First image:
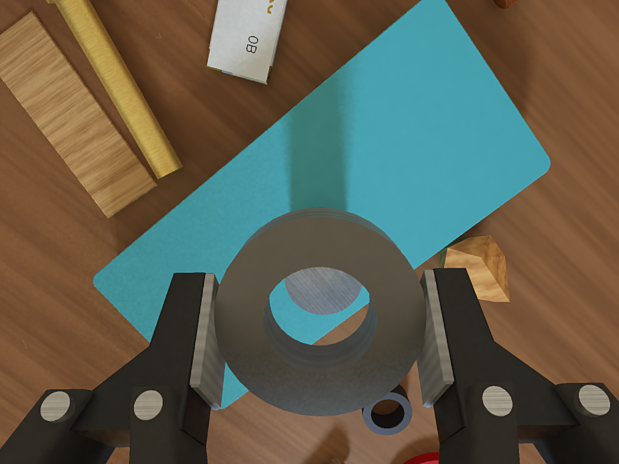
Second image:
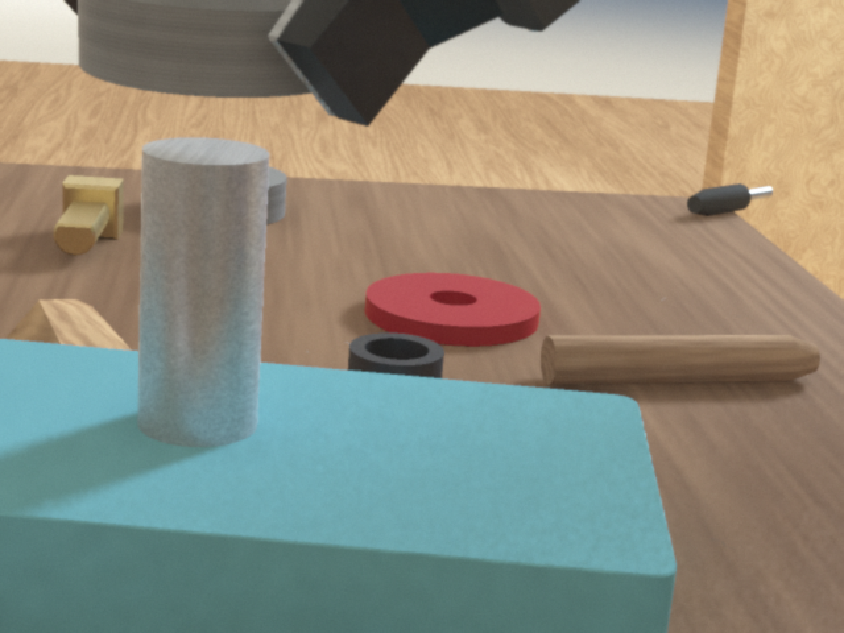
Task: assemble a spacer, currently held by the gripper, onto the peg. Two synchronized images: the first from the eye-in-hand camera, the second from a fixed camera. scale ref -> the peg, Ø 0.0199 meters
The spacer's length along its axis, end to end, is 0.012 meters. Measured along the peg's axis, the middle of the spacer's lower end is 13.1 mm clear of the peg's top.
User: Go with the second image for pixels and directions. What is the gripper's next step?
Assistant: Swing the spacer's tail end 2 degrees away from the camera, pivoting on its leading end. Shift the spacer 1 mm left and 1 mm away from the camera. Then guide it straight on.
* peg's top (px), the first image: [323, 278]
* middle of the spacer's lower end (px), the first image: [319, 299]
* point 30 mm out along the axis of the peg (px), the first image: [329, 333]
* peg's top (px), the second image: [206, 150]
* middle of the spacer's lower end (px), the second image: [216, 69]
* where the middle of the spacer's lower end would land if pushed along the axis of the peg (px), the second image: [213, 152]
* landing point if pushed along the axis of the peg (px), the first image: [318, 279]
